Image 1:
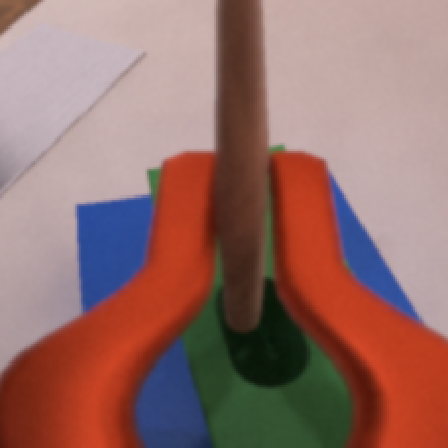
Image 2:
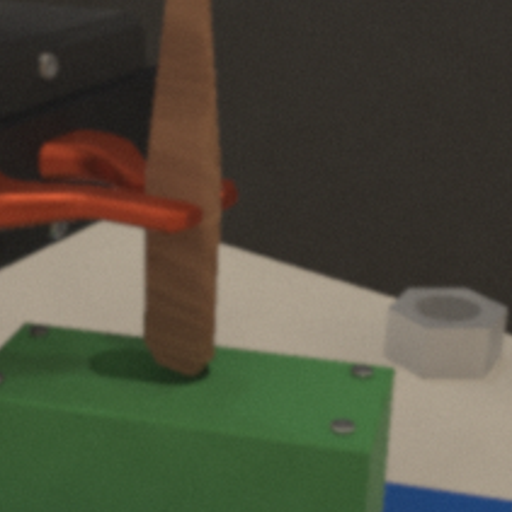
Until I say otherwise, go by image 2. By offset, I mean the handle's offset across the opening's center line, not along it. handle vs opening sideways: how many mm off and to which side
5.5 mm, right
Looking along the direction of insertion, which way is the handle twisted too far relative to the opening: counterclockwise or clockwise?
clockwise
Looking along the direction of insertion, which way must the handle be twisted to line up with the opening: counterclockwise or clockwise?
counterclockwise
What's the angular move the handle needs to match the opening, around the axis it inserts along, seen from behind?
24 degrees counterclockwise
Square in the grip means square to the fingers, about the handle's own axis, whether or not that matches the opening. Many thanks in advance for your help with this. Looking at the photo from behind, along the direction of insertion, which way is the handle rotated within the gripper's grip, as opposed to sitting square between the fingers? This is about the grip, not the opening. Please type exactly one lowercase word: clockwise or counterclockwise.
clockwise
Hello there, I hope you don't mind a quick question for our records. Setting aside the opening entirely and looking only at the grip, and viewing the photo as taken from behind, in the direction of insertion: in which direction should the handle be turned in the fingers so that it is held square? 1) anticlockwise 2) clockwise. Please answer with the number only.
1
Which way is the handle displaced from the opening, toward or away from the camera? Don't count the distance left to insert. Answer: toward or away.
toward
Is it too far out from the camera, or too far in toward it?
Too far in toward the camera, 0.9 mm.
